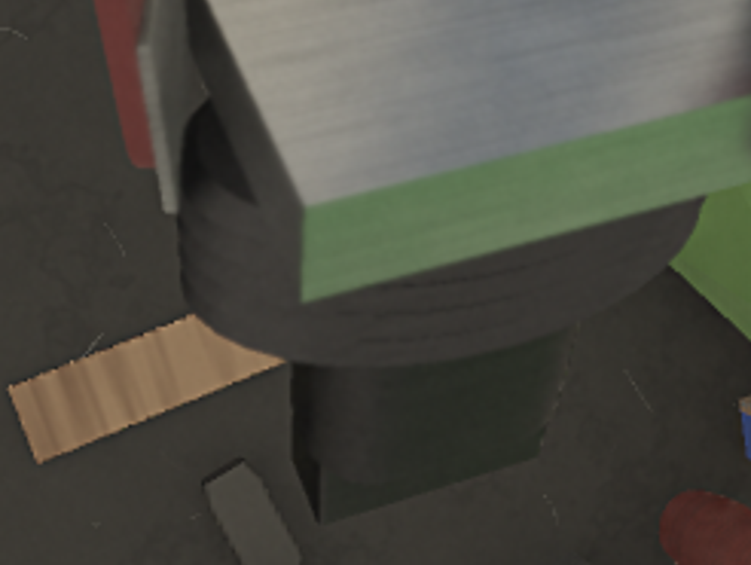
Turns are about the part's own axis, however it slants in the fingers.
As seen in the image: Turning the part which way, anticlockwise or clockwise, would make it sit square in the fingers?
clockwise
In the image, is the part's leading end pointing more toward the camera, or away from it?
away
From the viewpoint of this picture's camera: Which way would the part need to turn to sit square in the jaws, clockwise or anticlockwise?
clockwise
